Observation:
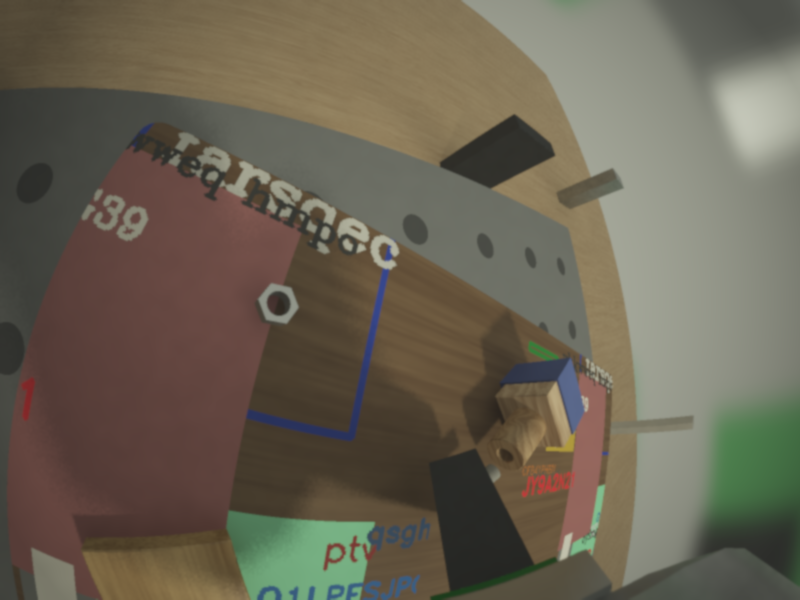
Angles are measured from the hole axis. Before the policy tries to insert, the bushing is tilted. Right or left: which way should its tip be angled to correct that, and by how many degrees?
Left, 10.3 degrees
